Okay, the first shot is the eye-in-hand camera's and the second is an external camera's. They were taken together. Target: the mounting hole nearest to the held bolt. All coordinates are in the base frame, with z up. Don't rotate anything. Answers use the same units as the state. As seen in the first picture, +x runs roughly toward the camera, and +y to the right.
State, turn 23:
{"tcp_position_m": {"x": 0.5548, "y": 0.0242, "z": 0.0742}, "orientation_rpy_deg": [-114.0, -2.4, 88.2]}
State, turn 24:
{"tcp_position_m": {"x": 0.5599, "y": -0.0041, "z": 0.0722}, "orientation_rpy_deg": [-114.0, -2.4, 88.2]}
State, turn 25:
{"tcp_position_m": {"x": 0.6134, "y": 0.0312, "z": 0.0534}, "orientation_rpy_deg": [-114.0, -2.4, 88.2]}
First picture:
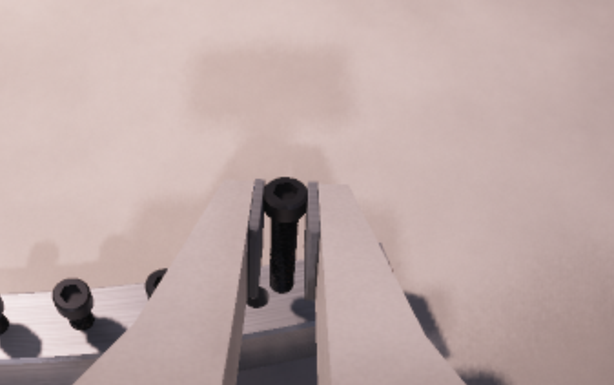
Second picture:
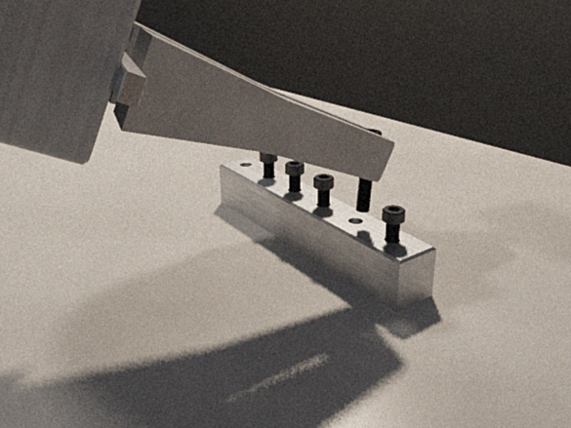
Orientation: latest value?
[-114.0, -2.4, 88.2]
